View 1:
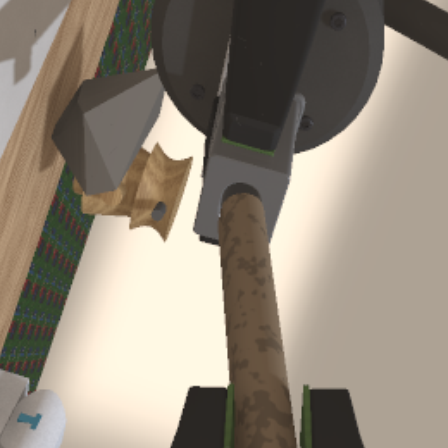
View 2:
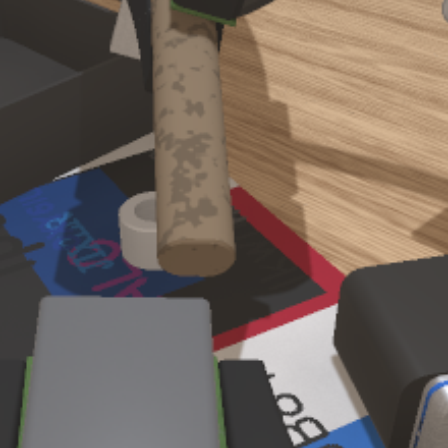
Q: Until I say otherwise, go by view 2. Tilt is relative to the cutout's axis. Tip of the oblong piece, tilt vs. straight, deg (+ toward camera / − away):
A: -11°
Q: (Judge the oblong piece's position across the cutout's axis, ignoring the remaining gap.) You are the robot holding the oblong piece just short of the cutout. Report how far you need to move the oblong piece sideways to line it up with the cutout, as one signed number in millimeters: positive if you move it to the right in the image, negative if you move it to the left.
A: -11.1 mm
